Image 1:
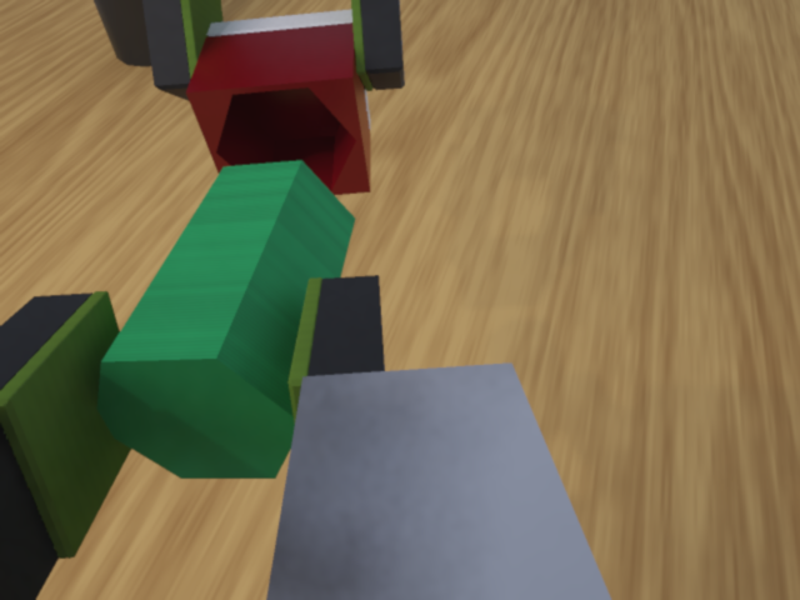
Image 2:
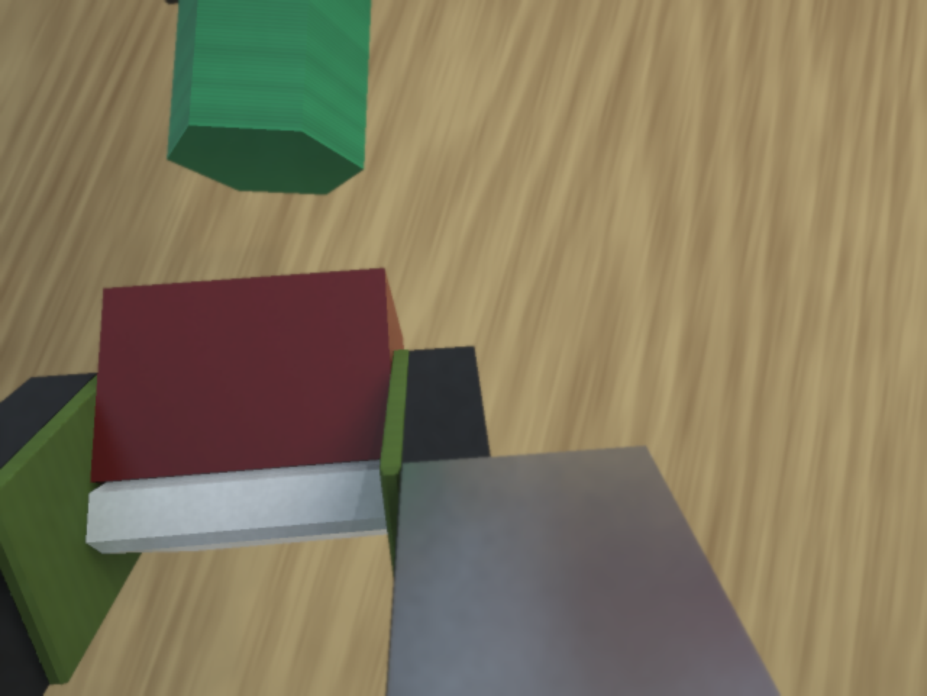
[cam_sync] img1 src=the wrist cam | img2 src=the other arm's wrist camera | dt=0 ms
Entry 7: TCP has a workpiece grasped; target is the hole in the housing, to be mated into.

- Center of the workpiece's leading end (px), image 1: (281, 223)
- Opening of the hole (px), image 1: (285, 146)
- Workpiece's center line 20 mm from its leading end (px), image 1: (252, 291)
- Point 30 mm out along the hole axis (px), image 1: (271, 245)
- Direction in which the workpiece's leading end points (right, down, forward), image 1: [0.09, -0.66, 0.74]
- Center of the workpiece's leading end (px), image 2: (266, 164)
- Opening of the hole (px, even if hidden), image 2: (276, 317)
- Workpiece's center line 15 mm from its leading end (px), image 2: (271, 70)
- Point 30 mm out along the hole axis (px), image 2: (274, 131)
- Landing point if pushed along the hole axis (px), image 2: (266, 317)
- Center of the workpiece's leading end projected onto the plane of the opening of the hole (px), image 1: (291, 146)
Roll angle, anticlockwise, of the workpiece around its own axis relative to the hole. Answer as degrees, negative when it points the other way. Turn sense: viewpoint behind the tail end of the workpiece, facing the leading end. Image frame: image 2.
3
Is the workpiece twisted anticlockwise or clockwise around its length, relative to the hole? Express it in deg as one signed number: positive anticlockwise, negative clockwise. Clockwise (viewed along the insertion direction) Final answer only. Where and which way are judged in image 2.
3
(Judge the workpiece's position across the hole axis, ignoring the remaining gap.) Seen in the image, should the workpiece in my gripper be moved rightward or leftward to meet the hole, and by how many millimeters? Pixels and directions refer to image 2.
Rightward, 1 mm
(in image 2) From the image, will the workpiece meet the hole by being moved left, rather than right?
No
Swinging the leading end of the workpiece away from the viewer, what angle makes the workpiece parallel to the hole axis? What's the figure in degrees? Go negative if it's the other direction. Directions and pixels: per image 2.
-11
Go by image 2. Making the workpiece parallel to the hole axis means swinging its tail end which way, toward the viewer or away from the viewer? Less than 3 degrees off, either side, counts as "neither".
Away
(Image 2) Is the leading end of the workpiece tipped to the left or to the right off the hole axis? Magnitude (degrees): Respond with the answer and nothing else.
3 degrees left
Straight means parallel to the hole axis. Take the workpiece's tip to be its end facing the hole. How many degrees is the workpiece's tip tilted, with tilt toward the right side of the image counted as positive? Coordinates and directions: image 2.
-3°
